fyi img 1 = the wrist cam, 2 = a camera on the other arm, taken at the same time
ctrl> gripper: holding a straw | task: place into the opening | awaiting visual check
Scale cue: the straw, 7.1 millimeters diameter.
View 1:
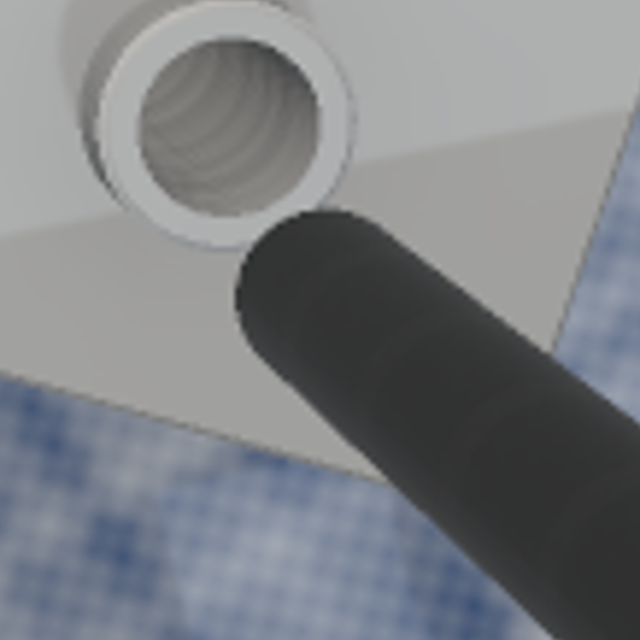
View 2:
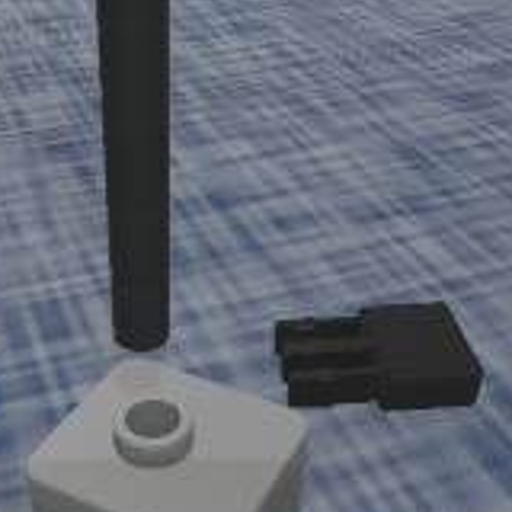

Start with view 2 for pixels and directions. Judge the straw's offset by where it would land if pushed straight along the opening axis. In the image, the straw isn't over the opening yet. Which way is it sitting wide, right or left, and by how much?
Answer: Left, 1 mm
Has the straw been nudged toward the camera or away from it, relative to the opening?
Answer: Toward it
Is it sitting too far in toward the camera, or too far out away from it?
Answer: Too far in toward the camera
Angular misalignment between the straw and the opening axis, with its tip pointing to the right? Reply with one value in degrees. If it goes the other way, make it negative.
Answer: -1
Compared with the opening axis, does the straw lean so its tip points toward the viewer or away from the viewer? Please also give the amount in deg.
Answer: 0 degrees
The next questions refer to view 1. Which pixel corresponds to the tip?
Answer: (323, 295)
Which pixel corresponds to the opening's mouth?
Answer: (229, 127)
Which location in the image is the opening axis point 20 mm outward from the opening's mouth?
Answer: (344, 229)
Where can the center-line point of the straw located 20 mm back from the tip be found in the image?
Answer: (473, 423)
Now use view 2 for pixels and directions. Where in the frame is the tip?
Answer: (141, 334)
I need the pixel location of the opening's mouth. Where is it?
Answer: (152, 418)
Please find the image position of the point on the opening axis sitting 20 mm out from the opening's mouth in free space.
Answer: (147, 303)
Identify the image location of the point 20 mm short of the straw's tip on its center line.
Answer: (137, 192)
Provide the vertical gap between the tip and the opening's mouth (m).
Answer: 0.017
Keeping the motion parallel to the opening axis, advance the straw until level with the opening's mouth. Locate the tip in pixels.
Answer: (146, 434)
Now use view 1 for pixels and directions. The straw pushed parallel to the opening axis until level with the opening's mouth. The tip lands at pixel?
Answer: (225, 201)
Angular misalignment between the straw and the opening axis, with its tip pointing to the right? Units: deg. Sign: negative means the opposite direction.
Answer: -1
